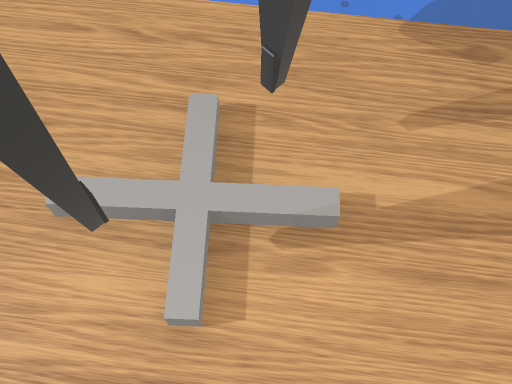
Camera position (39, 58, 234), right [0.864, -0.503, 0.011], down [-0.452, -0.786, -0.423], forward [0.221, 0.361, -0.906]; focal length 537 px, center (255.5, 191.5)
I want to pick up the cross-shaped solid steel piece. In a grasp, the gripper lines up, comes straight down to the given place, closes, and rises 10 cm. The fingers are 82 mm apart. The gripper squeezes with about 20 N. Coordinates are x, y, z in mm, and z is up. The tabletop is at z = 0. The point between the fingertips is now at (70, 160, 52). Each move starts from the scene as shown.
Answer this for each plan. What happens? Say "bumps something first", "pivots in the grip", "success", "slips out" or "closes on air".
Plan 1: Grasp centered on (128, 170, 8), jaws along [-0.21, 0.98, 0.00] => closes on air
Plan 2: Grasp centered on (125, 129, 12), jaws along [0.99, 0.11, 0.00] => slips out
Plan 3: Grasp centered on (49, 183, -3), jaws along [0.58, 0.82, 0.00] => bumps something first
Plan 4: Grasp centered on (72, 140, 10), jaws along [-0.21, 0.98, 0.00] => success
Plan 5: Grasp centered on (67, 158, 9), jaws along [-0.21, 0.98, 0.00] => success
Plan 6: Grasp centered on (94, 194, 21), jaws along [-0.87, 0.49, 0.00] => closes on air
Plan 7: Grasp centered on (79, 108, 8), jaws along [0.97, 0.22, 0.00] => bumps something first
